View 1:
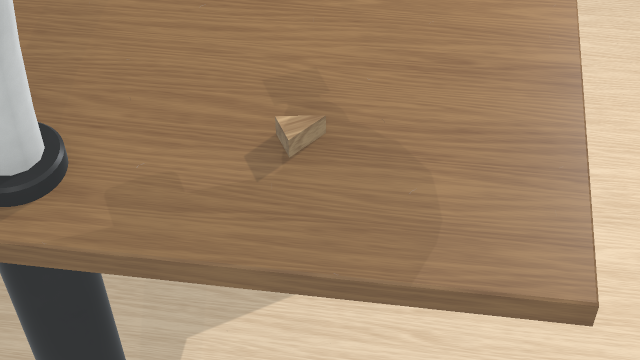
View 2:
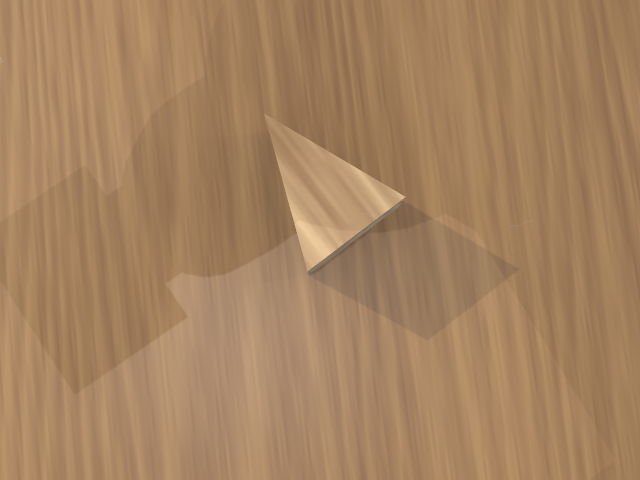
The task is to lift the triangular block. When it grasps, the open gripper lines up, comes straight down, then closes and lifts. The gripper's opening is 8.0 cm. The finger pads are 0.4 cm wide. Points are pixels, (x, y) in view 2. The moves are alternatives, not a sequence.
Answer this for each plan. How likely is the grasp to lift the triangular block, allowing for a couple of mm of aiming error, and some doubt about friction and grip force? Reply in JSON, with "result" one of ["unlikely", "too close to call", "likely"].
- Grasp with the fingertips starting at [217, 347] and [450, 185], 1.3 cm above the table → {"result": "unlikely"}
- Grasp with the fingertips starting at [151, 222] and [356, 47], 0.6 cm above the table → {"result": "too close to call"}
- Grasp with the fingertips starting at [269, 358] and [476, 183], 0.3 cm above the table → {"result": "unlikely"}
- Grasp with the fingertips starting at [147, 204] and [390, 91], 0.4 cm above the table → {"result": "likely"}
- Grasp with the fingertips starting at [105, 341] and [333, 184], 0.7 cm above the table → {"result": "unlikely"}
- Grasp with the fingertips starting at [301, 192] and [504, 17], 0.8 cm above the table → {"result": "unlikely"}
